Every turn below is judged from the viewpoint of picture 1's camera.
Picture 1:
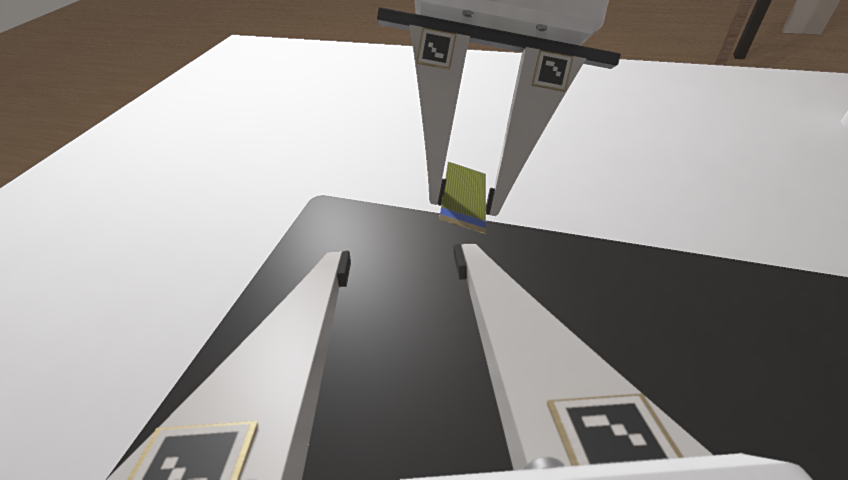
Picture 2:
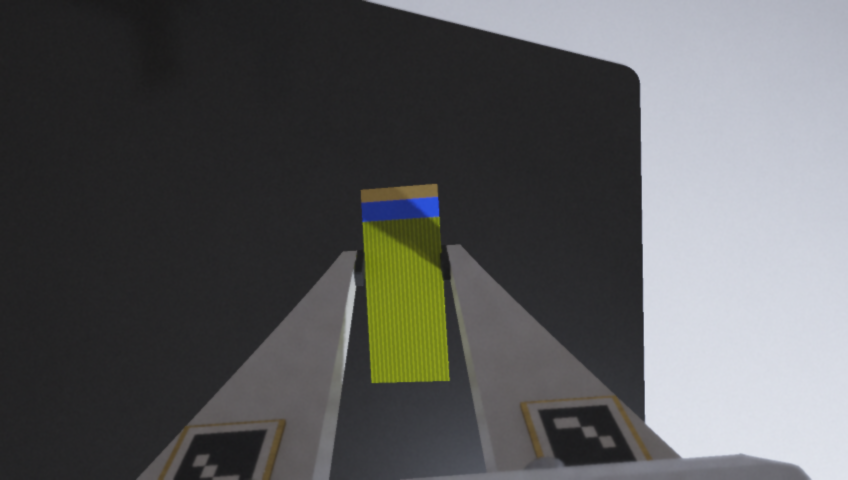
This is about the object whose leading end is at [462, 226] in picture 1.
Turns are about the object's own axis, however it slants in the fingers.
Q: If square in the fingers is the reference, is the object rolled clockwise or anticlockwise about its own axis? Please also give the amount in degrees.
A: 8° clockwise

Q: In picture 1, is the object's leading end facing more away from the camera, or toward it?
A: Toward
